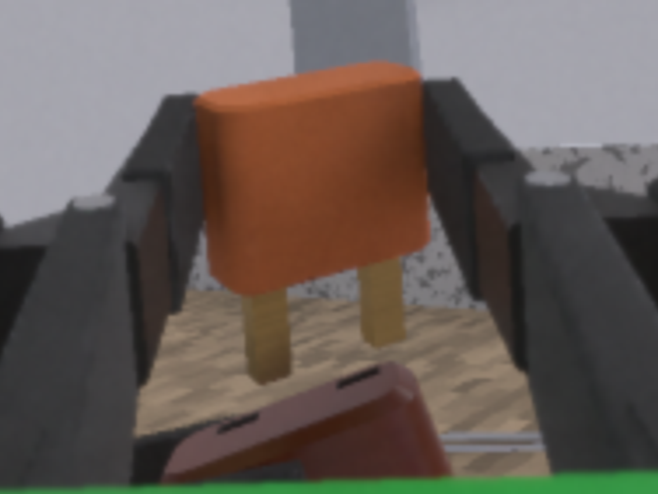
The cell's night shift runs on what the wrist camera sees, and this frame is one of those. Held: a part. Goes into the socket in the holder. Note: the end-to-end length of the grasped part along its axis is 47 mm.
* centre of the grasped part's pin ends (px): (328, 359)
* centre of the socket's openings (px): (297, 400)
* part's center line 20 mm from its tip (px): (320, 243)
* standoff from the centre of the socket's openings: 5 mm
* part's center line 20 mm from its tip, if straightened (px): (283, 243)
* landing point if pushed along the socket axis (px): (340, 389)
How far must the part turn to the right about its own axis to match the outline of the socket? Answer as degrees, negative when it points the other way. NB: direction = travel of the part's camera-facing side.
-29.2
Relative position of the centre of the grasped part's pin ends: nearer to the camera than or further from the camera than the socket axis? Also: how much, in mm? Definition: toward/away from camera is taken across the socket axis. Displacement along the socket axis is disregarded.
Can't tell exactly from this view: probably between 8 mm nearer and 2 mm further. A closer look or another angle would help.
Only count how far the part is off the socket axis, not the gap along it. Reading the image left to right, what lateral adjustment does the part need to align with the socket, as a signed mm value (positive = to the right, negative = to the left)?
-7 mm
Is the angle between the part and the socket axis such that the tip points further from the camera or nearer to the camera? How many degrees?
further, 16.6 degrees
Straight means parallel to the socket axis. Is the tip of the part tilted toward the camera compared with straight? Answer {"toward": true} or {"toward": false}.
{"toward": false}
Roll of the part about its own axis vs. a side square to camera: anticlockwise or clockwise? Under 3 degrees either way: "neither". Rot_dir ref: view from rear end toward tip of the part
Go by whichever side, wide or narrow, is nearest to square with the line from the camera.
anticlockwise
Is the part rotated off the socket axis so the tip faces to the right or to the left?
left
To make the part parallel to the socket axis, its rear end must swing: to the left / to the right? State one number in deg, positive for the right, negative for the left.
-16.3
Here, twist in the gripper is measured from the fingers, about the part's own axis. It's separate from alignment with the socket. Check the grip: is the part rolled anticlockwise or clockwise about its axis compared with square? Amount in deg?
anticlockwise, 29.2 degrees
